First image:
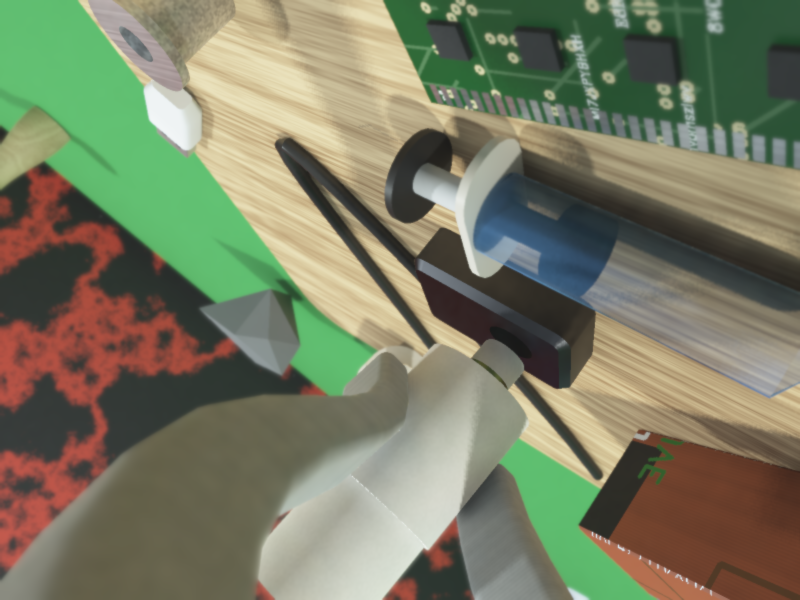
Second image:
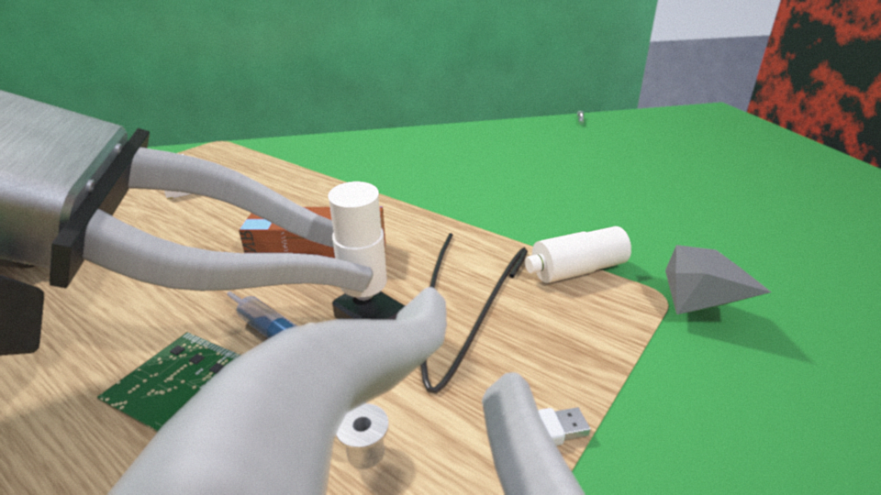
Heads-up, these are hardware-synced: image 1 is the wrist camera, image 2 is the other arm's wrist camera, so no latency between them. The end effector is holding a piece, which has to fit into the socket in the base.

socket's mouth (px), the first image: x=510, y=342

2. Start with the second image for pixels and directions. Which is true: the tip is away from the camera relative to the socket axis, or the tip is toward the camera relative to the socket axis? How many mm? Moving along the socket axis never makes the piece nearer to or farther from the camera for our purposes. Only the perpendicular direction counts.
away, 1.3 mm

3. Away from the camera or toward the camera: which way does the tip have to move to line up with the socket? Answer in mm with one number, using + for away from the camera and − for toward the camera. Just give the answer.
-1.3
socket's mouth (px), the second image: x=362, y=299
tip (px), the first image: x=505, y=354
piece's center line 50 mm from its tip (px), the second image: x=356, y=217
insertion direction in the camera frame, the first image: [0.60, -0.75, 0.27]
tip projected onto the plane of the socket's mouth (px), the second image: x=364, y=297
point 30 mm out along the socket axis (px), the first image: x=425, y=459
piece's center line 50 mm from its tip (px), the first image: x=343, y=545

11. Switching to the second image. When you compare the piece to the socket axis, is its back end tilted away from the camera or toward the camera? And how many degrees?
toward, 4°

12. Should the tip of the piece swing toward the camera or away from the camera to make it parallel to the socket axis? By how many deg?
toward, 4°
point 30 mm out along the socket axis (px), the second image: x=356, y=253
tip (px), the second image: x=364, y=294
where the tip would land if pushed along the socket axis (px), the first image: x=511, y=346

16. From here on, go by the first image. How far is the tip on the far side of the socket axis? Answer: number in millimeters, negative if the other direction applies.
2.0
